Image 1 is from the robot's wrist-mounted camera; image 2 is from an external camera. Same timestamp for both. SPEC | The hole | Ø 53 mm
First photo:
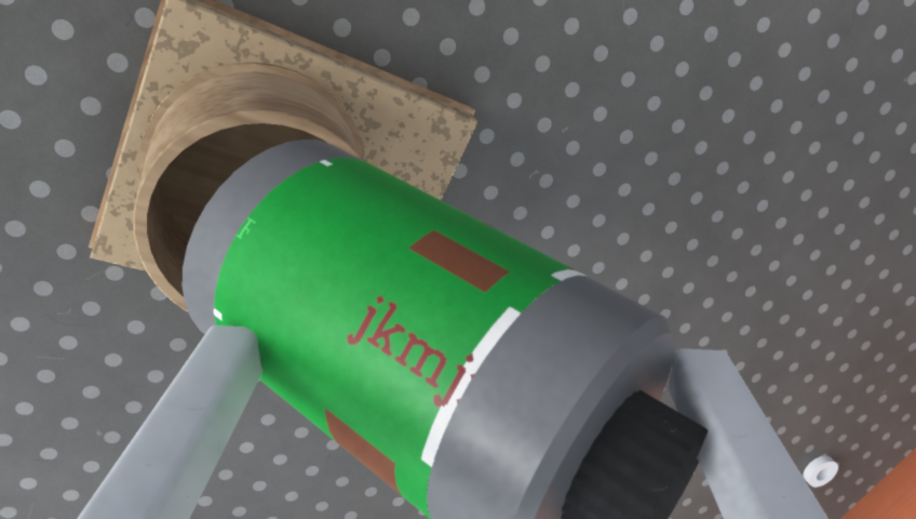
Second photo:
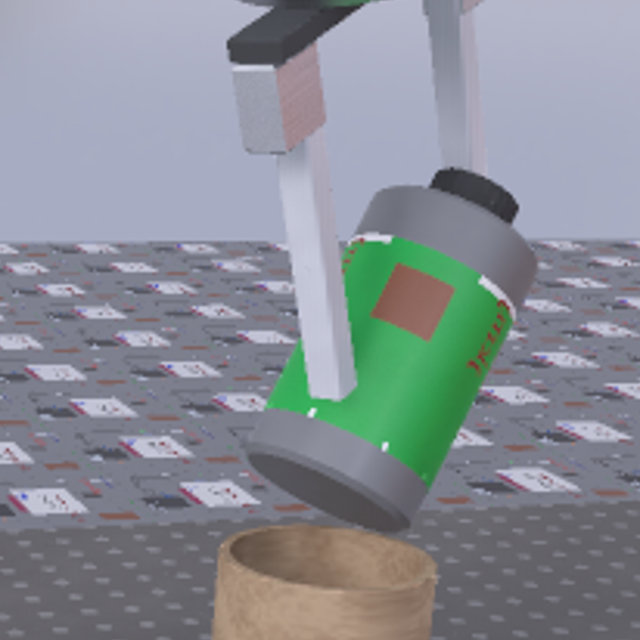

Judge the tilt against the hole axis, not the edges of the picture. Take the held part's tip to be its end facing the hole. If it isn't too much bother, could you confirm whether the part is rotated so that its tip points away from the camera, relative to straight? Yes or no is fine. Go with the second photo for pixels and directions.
No

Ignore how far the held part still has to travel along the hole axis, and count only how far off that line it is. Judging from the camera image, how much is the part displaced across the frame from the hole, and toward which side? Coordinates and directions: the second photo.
3 mm toward the left

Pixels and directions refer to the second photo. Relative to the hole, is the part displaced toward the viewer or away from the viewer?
Away from the viewer

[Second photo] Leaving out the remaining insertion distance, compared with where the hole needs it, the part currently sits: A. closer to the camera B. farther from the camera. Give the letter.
B

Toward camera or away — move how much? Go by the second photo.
4 mm toward the camera.

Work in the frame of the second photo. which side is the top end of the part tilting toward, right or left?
right

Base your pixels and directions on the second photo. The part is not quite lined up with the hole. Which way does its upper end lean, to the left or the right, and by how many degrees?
To the right, 21°

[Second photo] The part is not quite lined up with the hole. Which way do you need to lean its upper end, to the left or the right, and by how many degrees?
To the left, 21°
